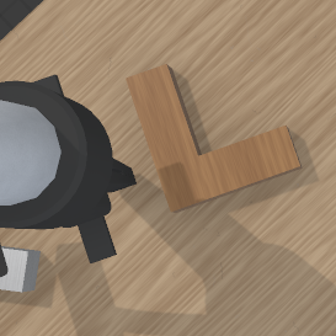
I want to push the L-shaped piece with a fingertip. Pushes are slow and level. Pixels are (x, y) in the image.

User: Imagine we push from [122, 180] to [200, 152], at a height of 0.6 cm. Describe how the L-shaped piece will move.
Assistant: It slides along with almost no turn.
